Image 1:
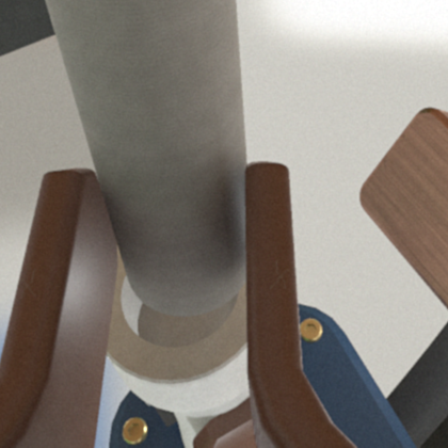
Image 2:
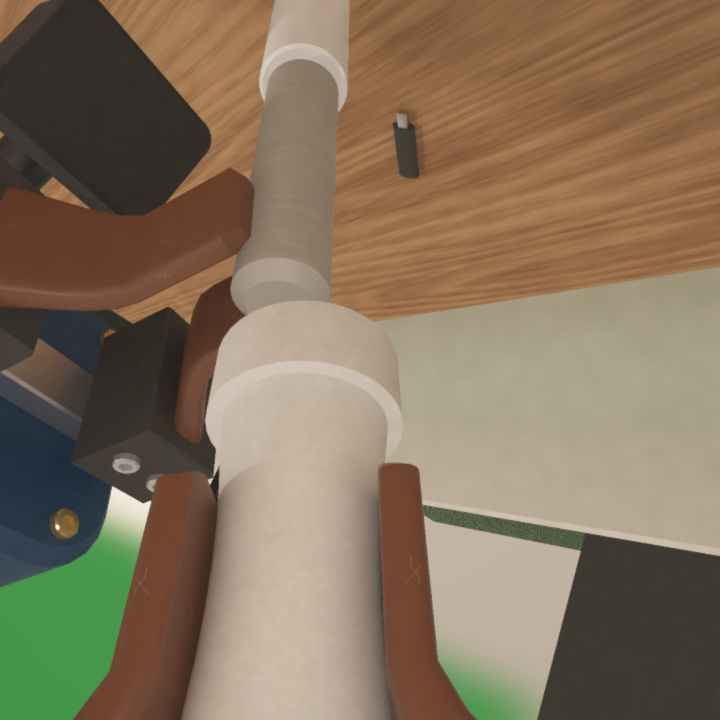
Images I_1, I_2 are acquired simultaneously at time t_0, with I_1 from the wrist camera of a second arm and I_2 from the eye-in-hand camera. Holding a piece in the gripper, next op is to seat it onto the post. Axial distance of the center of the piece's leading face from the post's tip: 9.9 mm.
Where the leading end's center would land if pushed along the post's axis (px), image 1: (170, 239)
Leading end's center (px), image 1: (180, 286)
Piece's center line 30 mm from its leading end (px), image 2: (295, 609)
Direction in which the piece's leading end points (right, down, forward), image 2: [-0.02, -0.70, 0.71]
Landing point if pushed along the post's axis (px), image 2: (312, 308)
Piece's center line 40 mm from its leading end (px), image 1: (228, 402)
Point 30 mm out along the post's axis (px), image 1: (213, 388)
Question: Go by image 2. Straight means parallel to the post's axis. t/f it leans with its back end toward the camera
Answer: true
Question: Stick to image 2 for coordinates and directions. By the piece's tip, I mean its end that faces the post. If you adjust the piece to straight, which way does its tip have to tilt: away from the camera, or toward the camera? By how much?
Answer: Toward the camera, 6 degrees
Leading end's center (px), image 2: (308, 367)
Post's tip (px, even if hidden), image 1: (191, 266)
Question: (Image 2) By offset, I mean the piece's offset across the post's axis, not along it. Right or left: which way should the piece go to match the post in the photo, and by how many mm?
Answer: Left, 4.3 mm
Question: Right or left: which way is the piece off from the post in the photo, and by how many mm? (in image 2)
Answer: Right, 4.3 mm
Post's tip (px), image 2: (279, 305)
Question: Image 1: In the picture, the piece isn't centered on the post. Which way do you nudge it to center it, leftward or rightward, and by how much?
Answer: Rightward, 1.6 mm
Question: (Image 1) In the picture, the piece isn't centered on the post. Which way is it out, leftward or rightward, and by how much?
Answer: Leftward, 1.6 mm
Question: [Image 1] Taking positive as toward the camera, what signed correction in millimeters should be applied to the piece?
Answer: +4.0 mm
